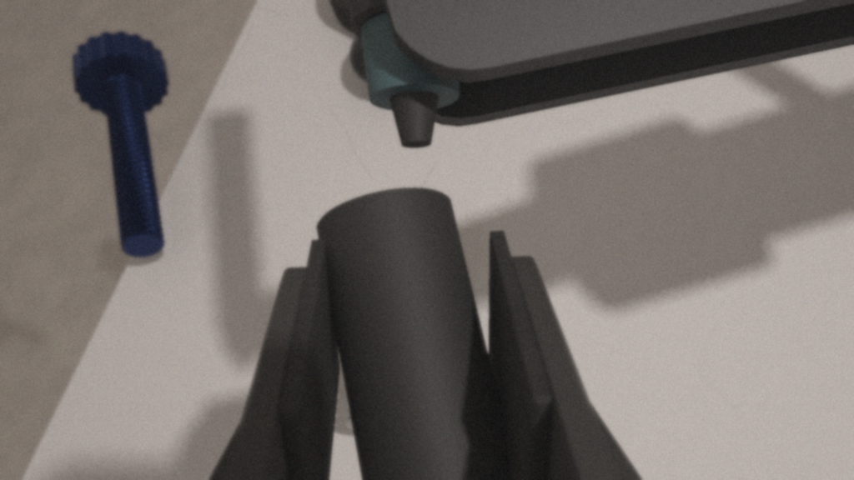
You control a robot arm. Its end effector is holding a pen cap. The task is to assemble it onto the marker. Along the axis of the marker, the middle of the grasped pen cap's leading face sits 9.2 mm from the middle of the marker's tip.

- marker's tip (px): (416, 144)
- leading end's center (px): (384, 215)
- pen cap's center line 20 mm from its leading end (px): (415, 364)
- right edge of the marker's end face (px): (431, 144)
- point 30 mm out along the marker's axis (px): (427, 373)
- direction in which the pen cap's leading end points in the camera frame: [-0.21, -0.93, 0.30]
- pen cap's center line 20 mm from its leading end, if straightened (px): (391, 369)
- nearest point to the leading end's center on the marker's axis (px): (419, 213)
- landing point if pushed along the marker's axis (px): (381, 146)
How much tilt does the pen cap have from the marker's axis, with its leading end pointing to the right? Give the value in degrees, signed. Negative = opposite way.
-9
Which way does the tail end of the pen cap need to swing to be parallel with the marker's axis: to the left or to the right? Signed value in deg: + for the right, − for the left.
-9
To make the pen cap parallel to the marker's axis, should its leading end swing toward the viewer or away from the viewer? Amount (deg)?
11° toward
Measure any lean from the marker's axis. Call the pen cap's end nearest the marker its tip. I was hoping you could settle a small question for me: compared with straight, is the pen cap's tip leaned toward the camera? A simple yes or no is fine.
No
